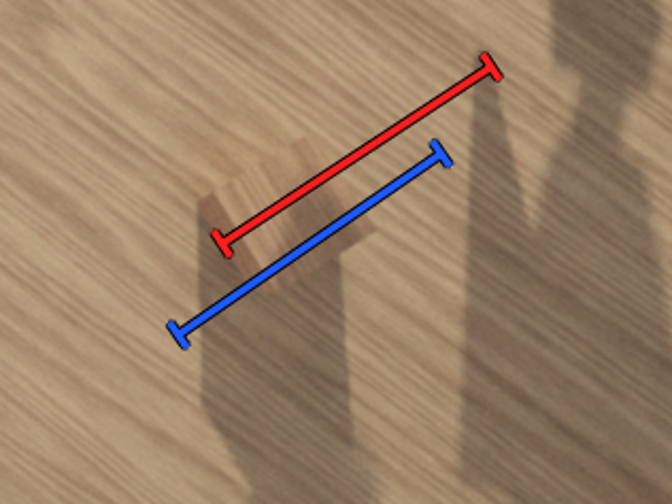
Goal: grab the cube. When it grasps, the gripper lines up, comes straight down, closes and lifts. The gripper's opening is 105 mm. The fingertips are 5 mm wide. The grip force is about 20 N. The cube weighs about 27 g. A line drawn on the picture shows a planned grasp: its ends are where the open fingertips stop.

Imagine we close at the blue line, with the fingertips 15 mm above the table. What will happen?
It's held firmly, and lifts cleanly.
